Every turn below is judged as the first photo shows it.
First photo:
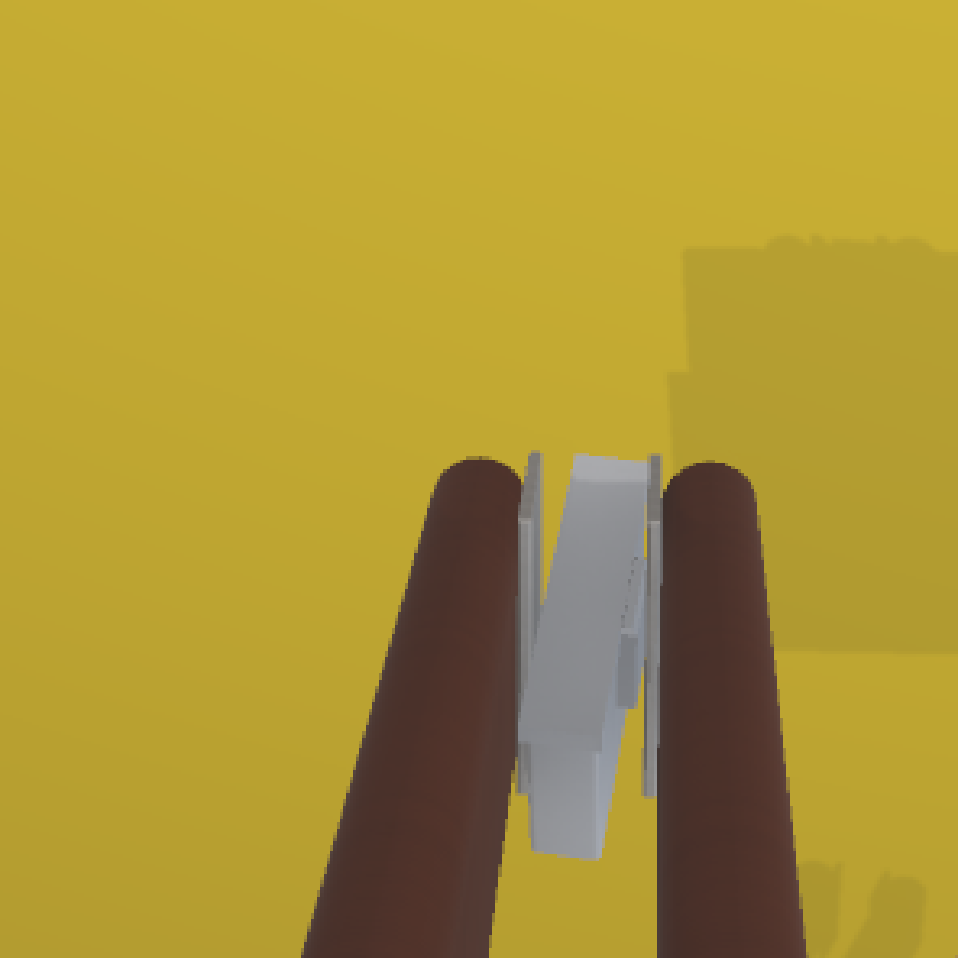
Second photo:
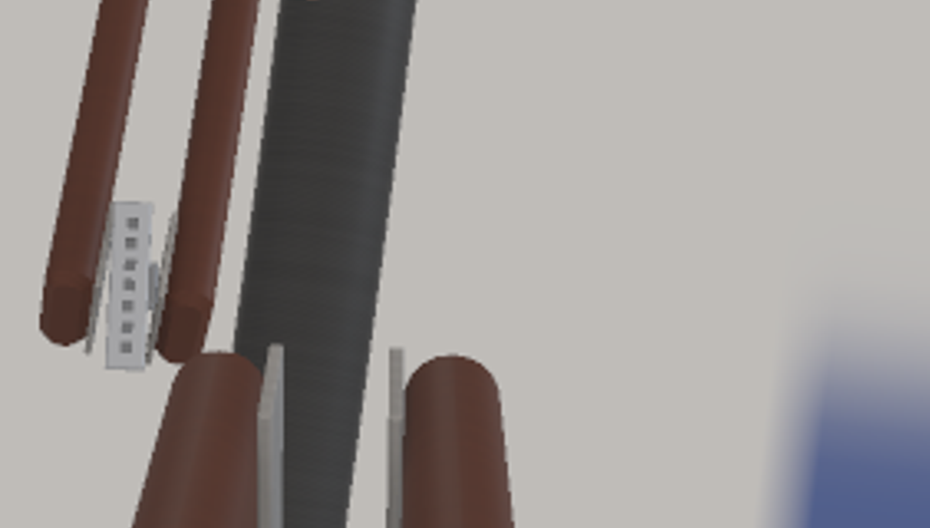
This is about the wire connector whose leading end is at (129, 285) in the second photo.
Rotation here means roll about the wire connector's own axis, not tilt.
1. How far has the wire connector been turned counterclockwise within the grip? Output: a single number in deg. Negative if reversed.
-7
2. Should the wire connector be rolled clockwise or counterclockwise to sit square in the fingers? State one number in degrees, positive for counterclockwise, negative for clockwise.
7
